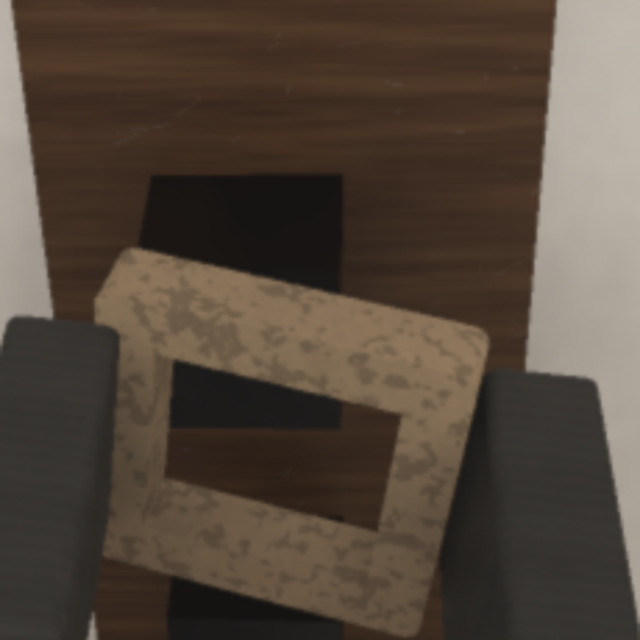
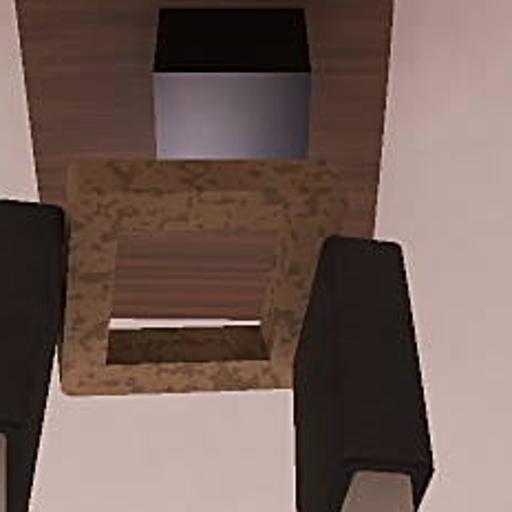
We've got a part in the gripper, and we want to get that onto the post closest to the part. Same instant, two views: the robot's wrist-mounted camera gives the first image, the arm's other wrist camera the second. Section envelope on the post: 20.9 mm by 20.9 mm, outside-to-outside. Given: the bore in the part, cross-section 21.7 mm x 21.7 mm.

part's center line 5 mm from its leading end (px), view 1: [269, 459]
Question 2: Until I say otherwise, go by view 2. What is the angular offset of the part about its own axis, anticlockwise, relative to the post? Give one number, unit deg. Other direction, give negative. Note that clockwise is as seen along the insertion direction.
-8
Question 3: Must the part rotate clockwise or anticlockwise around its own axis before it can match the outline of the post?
anticlockwise
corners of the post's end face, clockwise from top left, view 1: [133, 270], [341, 270], [341, 430], [148, 427]
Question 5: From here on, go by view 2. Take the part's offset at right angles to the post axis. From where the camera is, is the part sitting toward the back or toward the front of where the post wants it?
back
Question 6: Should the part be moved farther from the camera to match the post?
No
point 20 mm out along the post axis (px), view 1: [227, 483]
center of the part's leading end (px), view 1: [282, 423]
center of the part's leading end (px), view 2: [189, 264]
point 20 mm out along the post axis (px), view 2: [231, 229]
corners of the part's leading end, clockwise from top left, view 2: [67, 158], [335, 157], [292, 353], [56, 360]
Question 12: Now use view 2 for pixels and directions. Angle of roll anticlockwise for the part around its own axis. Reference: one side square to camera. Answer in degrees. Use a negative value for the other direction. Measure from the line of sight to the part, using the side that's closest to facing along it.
-18
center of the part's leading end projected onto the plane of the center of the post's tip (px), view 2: [194, 175]
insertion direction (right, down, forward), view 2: [0.09, -0.63, 0.77]
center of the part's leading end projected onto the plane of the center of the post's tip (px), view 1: [290, 301]
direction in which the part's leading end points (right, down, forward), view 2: [-0.10, -0.60, 0.79]
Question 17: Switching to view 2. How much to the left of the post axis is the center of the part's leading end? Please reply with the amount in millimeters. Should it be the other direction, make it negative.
+5.1
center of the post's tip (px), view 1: [240, 352]
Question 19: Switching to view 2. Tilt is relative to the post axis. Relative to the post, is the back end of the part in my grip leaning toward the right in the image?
Yes
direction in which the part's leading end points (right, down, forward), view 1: [0.29, -0.61, 0.74]
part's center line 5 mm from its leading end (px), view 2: [196, 289]
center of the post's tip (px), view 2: [232, 137]
